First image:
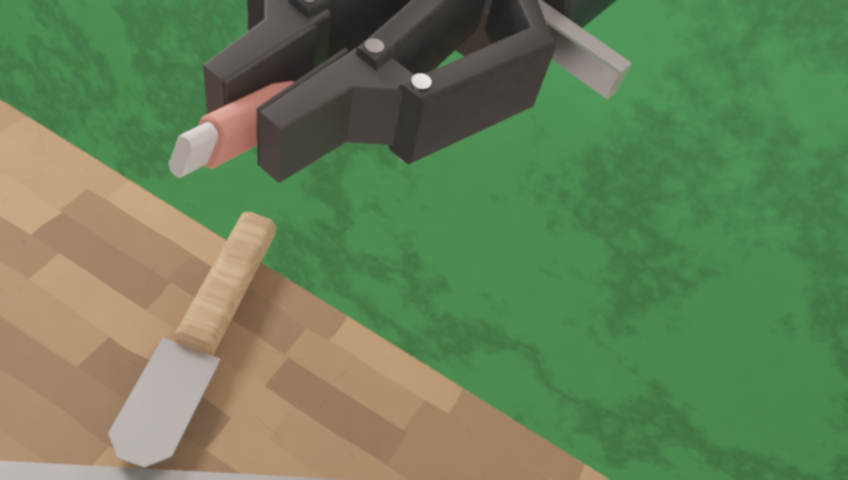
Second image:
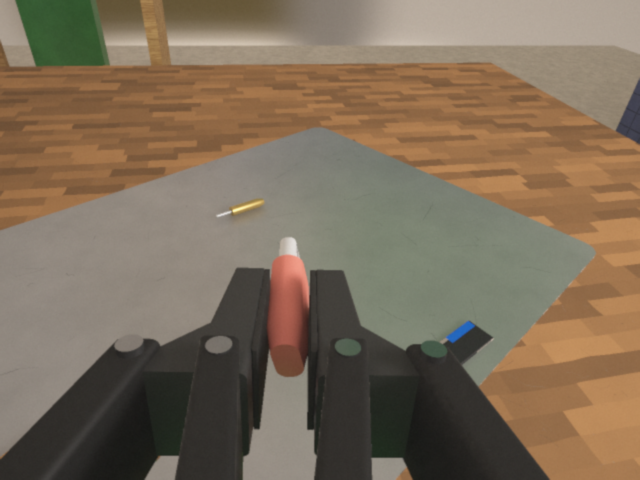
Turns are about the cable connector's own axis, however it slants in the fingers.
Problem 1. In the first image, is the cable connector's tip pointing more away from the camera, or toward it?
toward

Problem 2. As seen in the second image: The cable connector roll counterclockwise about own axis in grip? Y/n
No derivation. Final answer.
yes

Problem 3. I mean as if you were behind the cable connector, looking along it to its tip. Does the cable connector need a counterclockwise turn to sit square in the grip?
no

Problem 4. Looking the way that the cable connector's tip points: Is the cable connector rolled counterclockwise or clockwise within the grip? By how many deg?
counterclockwise, 11.4 deg
